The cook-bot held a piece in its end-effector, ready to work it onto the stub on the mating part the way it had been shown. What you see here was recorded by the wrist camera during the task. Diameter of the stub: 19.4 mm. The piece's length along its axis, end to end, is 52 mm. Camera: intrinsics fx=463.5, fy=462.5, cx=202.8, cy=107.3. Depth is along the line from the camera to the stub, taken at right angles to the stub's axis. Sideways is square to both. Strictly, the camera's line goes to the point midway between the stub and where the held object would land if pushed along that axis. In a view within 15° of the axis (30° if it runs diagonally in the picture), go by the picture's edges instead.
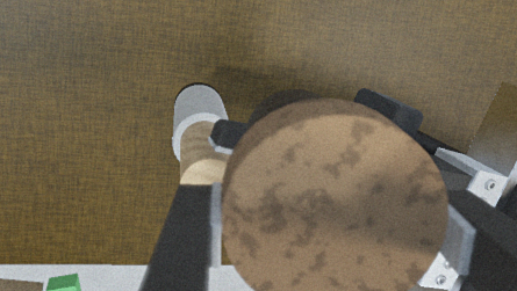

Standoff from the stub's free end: 7 mm
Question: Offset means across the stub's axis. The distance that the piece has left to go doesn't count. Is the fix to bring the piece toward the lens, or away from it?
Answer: Away from the lens, 9 mm.
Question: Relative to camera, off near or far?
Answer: Near
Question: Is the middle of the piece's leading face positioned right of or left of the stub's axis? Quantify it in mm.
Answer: 30 mm right
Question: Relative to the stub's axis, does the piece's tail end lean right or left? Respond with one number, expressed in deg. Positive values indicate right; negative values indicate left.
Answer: -5
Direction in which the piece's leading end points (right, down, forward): [0.04, -0.26, 0.96]
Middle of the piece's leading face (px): (293, 135)
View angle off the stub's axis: 25 degrees
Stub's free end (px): (210, 187)
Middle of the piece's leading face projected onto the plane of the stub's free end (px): (288, 128)
